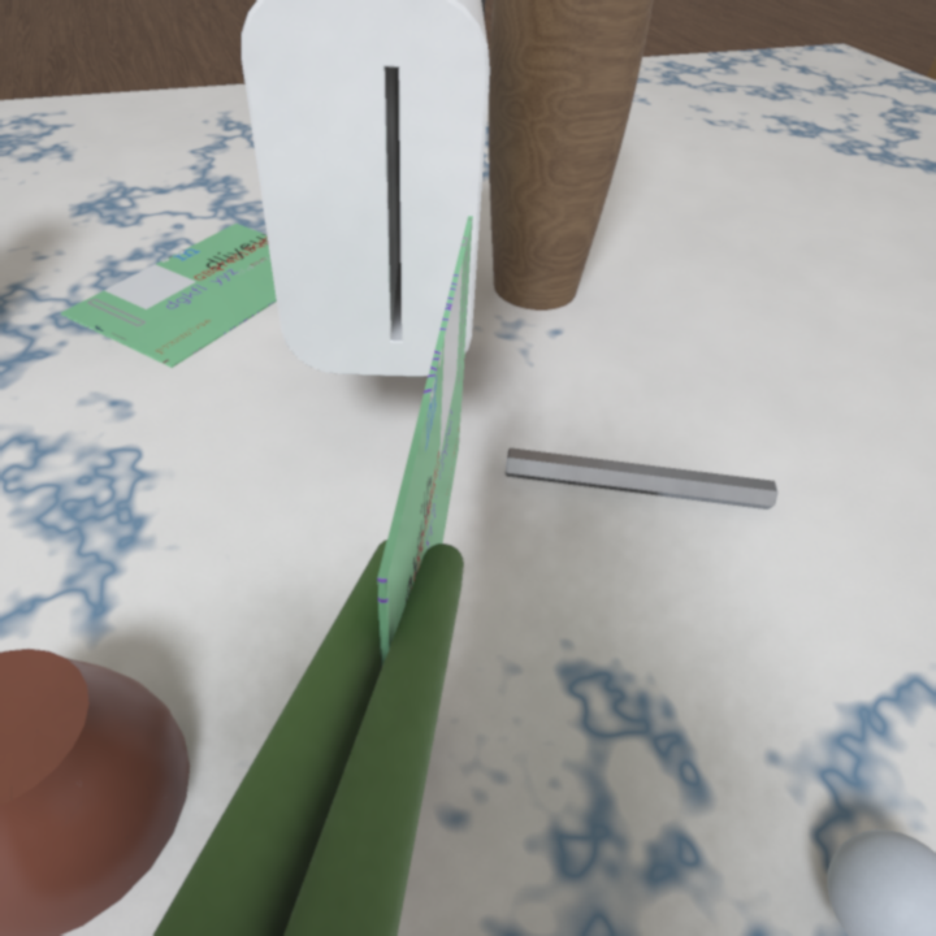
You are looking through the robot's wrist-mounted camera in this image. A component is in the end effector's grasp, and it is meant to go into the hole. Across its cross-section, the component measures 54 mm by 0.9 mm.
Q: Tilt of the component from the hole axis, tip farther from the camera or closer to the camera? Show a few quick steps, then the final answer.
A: Tip at (463, 345)
50 mm back along its center line: (429, 516)
If it were straight, that would be at (468, 531)
The difference has a component of 11.8 px closer to the camera
At about 4.34 px/mm, that's 11.8 / 4.34 = 2.7 mm
Its tail end leans asin(2.7 / 50) = 3° that way, so its tip points farther from the camera
Answer: farther
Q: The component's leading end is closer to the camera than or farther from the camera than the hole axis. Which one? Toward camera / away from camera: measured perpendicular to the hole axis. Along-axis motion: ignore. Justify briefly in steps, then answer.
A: Tip at (463, 345), hole at (394, 222)
Gap along the axis ≈ 12.2 mm
Pushed straight in, it lands at (462, 312)
Its miss has a component of 86.4 px farther from the camera
Scale that way ≈ 4.4 px/mm
Offset = 86.4 / 4.4 = 19.6 mm
Answer: farther
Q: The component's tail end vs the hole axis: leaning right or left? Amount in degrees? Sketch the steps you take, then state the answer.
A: Tip at (463, 345)
50 mm back along its center line: (429, 516)
If it were straight, that would be at (468, 531)
The difference has a component of 39.8 px left
At about 6.51 px/mm, that's 39.8 / 6.51 = 6.1 mm
Its tail end leans asin(6.1 / 50) = 7° that way, so its tip points right
Answer: left, 7°
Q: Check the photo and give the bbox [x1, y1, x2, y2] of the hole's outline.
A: [384, 66, 402, 341]
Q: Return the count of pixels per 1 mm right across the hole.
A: 5.1
